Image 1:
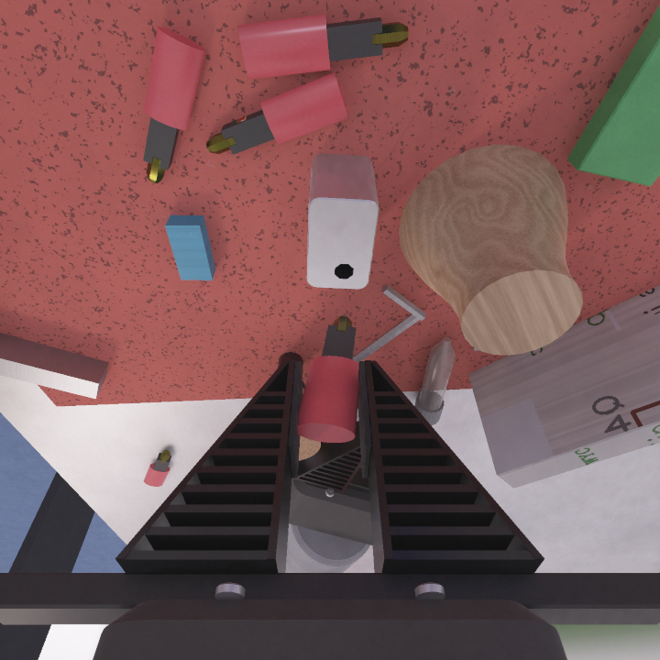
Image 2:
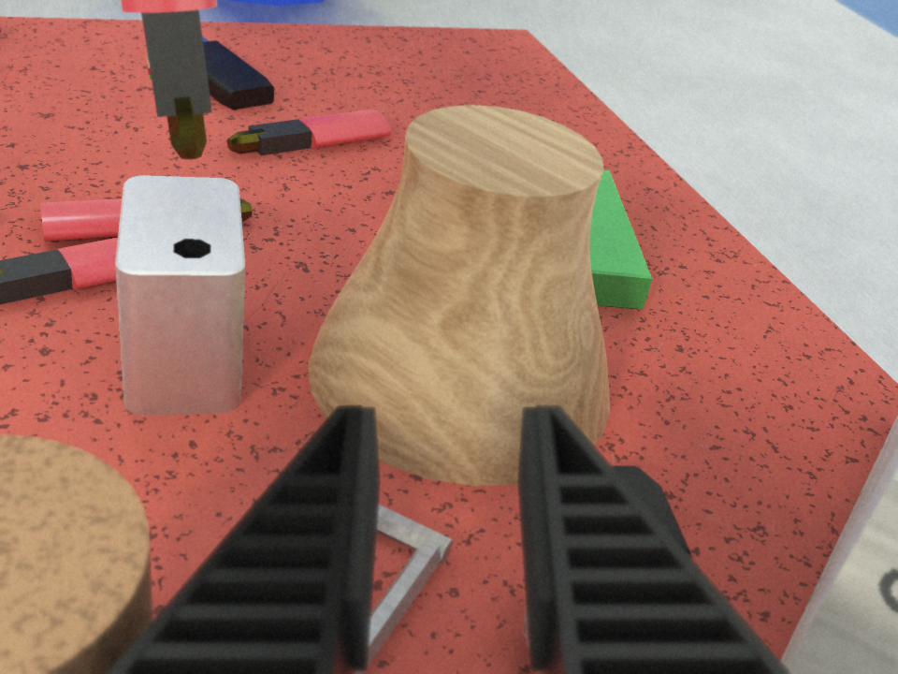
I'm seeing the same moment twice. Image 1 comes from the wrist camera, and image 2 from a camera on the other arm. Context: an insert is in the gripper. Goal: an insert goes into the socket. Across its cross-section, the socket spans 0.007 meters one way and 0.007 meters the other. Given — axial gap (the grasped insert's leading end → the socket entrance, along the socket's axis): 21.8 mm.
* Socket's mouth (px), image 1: (344, 271)
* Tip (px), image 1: (344, 319)
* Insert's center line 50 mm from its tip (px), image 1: (325, 425)
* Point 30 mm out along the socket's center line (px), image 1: (345, 327)
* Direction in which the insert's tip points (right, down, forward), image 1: [0.12, -0.56, 0.82]
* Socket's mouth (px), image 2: (192, 248)
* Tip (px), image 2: (191, 156)
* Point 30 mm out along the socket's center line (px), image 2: (190, 102)
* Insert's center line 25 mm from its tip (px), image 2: (170, 9)
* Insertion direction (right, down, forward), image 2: [-0.14, 0.80, 0.58]
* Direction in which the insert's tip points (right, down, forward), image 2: [0.02, 0.89, 0.46]
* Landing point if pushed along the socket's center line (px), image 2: (191, 260)
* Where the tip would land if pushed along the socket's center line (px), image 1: (343, 280)
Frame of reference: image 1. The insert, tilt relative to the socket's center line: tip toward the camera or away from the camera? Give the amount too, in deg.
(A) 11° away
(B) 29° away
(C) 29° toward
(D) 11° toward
A
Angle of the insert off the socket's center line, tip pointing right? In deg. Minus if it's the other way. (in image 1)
6
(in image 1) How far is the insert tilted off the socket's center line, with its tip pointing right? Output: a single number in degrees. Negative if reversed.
6
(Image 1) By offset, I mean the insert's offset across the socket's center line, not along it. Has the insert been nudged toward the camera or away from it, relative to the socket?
Away from it
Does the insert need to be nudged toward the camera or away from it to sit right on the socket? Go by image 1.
Toward it
